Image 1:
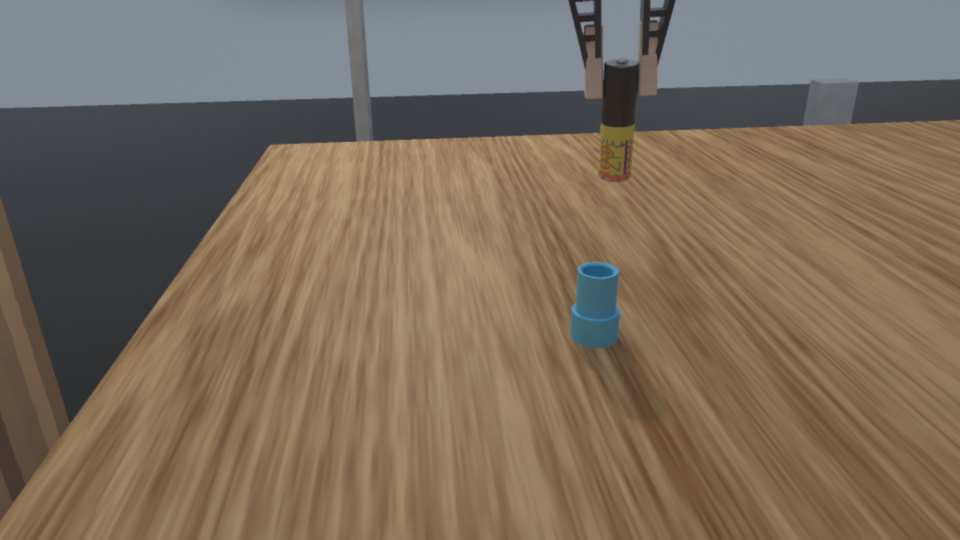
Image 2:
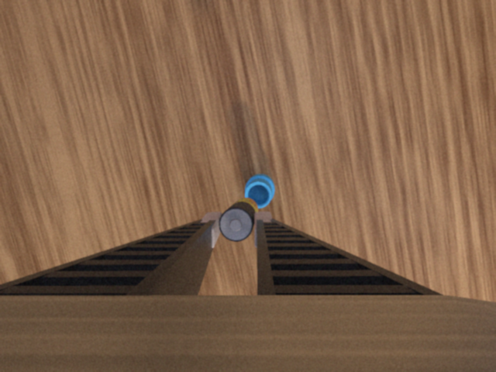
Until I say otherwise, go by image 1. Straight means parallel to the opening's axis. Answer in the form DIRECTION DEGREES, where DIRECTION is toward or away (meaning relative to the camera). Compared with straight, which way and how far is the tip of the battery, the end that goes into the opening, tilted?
away 6

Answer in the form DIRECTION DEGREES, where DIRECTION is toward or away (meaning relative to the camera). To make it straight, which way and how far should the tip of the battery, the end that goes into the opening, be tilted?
toward 6

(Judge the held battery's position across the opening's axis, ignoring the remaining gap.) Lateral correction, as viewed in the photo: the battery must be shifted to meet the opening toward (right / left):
Left
